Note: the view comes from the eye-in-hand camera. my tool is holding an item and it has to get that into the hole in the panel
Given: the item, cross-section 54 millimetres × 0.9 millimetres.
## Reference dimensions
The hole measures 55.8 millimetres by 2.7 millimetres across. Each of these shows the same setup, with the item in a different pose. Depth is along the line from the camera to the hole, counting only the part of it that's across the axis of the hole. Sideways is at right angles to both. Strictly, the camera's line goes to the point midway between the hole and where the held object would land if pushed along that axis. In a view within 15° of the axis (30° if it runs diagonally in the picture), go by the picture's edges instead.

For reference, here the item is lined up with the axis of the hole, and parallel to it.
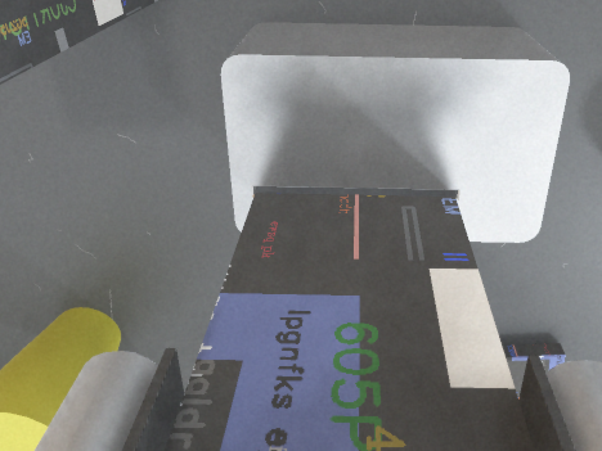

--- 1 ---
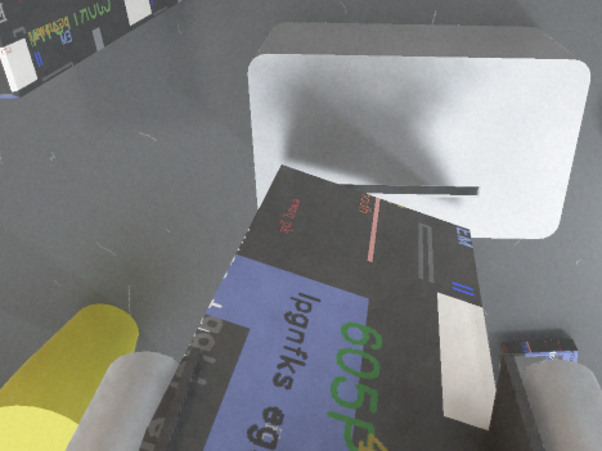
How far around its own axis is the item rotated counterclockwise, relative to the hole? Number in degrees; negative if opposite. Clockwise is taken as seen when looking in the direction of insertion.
-18
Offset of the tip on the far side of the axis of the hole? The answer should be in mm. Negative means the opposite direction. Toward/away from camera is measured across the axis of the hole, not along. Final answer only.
0
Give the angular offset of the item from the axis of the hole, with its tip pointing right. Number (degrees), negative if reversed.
5
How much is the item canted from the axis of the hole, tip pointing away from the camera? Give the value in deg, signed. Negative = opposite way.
1
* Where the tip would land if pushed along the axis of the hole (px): x=375, y=190

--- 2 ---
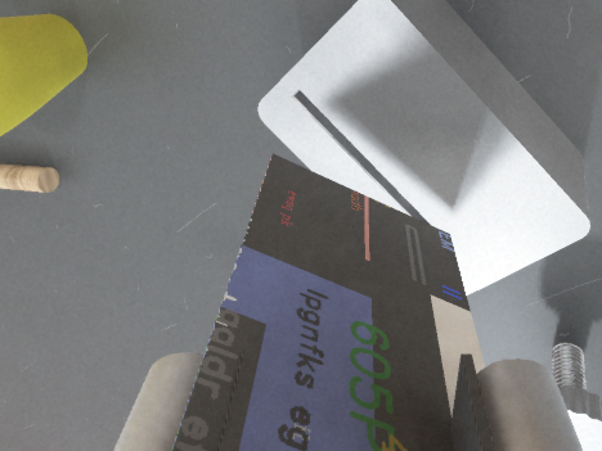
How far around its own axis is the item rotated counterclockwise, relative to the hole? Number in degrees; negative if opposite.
17
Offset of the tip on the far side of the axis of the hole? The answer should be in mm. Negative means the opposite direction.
2
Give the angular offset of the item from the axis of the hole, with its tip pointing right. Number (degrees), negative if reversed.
-14
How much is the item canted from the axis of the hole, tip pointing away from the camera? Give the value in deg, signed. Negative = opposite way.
10
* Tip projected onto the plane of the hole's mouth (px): x=375, y=175

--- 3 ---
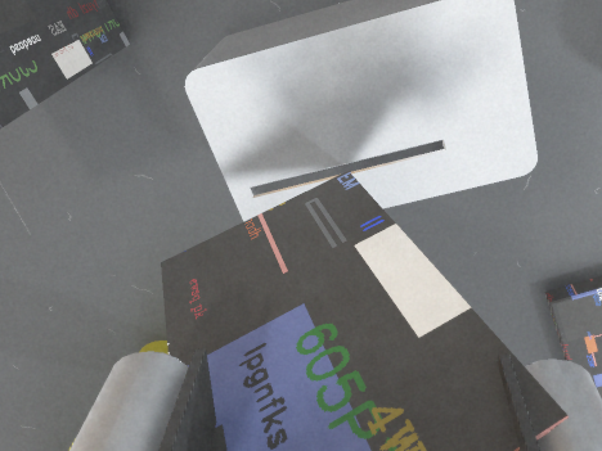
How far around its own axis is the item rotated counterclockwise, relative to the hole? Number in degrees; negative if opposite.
2
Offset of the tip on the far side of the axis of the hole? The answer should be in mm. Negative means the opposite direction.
12
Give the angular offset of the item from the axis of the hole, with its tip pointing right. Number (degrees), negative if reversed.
-20
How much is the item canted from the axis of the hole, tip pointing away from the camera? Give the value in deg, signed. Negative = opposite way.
8
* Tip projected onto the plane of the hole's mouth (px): x=265, y=192

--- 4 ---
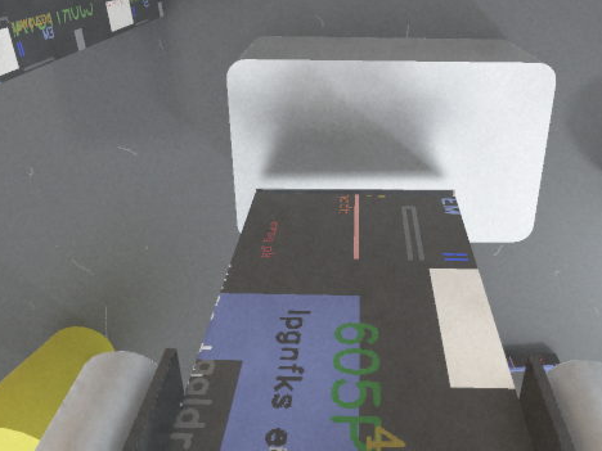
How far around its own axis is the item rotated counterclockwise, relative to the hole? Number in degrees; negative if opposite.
0
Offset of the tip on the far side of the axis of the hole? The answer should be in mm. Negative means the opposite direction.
-2
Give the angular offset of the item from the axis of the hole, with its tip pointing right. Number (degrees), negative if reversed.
2
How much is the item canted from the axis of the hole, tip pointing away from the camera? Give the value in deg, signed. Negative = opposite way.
-4
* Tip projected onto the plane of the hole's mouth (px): x=354, y=186

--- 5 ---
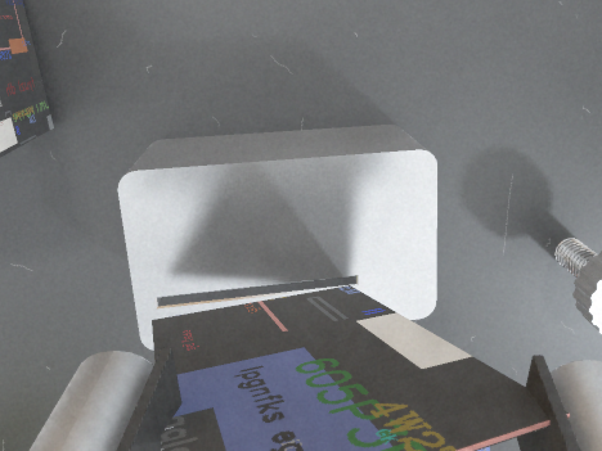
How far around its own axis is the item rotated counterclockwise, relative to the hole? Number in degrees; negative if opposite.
-2
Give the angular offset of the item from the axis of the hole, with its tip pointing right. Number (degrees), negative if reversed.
-12
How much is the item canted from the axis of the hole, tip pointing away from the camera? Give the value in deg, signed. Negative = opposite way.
16
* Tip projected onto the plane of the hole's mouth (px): x=258, y=291

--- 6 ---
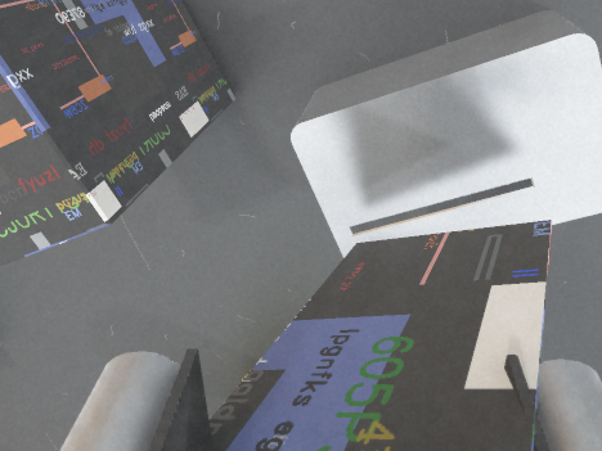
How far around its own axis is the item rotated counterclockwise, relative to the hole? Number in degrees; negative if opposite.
-2
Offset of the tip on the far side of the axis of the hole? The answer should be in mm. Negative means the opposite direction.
-1
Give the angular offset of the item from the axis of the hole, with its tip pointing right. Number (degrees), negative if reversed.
14
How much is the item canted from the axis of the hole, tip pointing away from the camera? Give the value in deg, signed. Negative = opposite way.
8
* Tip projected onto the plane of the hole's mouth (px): x=444, y=204

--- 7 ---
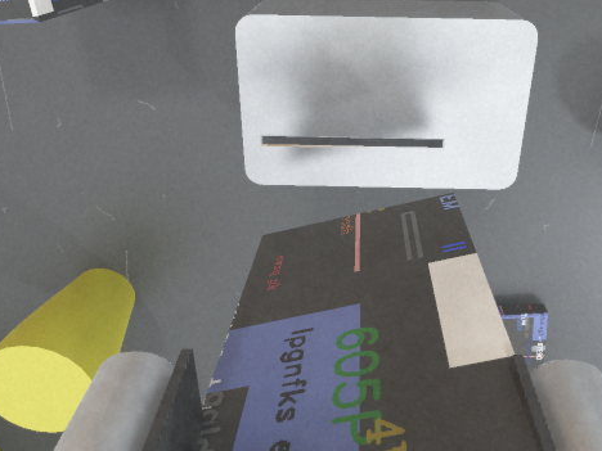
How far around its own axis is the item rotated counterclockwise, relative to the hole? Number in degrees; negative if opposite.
15
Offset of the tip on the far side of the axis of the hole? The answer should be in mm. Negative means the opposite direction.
11
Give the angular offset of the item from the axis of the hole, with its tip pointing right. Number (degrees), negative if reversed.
0
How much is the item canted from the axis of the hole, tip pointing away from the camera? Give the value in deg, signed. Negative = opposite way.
3
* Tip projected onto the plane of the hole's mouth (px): x=357, y=175
